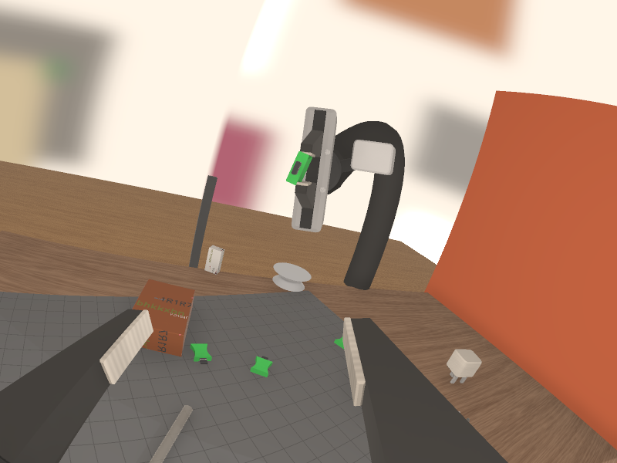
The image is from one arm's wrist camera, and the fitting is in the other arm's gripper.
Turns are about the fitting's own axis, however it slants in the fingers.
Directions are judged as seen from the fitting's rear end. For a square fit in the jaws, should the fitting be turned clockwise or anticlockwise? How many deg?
17 degrees clockwise

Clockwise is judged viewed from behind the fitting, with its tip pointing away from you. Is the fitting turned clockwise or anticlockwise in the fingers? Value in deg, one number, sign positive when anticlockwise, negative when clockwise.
17

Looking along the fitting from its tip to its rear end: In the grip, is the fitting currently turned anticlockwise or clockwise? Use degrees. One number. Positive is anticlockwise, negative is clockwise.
-17

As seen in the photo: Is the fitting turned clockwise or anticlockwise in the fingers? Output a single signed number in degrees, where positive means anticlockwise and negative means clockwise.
-17
